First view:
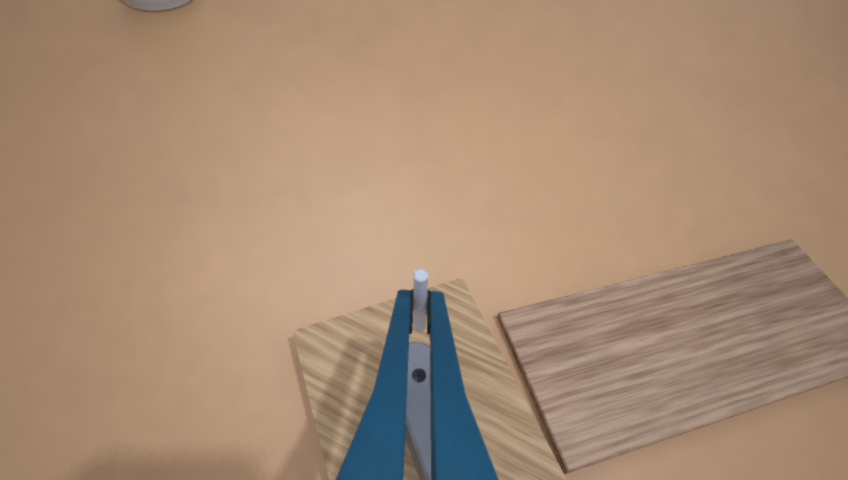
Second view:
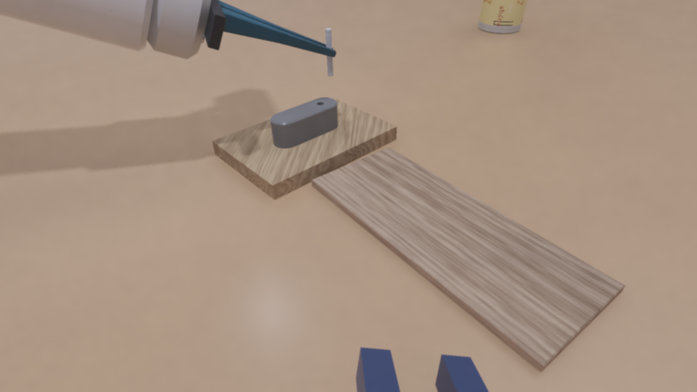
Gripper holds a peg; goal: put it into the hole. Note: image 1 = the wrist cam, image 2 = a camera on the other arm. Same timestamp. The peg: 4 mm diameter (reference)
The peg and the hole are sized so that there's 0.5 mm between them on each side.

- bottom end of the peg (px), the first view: [419, 327]
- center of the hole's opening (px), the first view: [418, 375]
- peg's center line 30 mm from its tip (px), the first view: [420, 277]
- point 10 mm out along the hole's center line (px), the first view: [420, 364]
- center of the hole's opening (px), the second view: [320, 103]
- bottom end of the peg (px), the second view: [330, 75]
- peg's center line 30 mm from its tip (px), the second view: [328, 31]
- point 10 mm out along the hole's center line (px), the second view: [319, 90]
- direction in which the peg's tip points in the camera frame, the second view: [0.02, 0.83, 0.56]
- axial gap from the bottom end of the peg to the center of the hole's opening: 19.4 mm
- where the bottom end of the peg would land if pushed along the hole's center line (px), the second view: [331, 101]
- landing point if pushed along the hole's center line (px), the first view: [417, 351]
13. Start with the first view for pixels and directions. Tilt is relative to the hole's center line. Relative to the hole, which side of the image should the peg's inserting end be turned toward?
Left
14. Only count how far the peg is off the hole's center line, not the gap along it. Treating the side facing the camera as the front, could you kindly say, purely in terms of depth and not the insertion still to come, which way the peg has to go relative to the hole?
Toward the front
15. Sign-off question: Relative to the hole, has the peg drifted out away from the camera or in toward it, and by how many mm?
Out away from the camera, 8.6 mm
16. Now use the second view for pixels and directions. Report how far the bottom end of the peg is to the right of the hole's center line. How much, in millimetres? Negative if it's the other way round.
8.2
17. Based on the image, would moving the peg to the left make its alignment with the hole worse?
No
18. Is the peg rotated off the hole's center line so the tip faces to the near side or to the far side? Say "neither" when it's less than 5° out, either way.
neither
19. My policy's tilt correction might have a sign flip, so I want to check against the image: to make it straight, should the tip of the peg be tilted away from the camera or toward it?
The tip should be tilted away from the camera.
